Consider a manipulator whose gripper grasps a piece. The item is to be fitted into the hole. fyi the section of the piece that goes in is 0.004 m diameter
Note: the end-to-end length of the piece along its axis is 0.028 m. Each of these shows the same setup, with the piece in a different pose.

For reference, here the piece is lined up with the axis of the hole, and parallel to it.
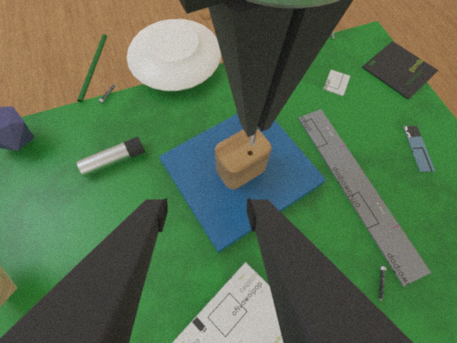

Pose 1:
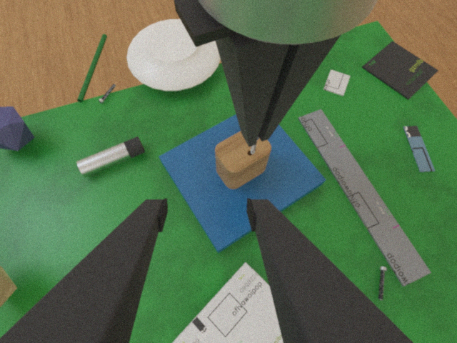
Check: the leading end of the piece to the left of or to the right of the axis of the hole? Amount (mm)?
1.8 mm right
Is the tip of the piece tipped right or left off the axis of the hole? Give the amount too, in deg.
0.0 degrees
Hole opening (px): [250, 152]
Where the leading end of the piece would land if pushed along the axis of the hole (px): [252, 152]
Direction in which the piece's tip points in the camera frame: [0.00, 0.41, 0.91]

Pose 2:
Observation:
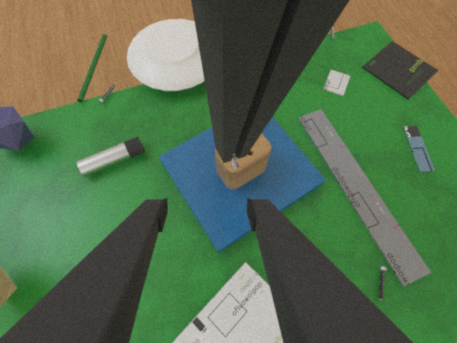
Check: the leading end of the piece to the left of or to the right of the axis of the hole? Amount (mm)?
9.8 mm left
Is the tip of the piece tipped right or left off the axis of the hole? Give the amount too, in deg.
8.1 degrees right
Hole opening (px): [250, 152]
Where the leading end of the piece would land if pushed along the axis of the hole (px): [235, 178]
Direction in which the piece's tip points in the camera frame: [0.15, 0.35, 0.92]

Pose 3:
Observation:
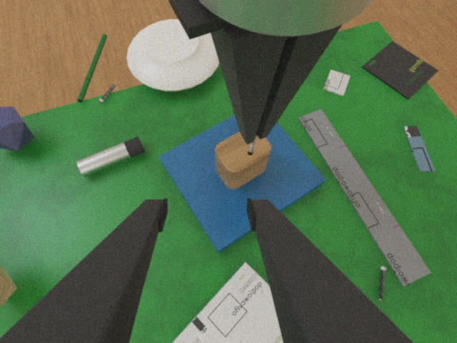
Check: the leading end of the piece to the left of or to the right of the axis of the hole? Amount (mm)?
0.1 mm left
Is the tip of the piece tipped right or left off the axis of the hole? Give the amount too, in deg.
0.1 degrees left
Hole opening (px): [250, 152]
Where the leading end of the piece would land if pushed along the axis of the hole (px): [250, 152]
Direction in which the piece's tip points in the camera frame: [0.00, 0.41, 0.91]
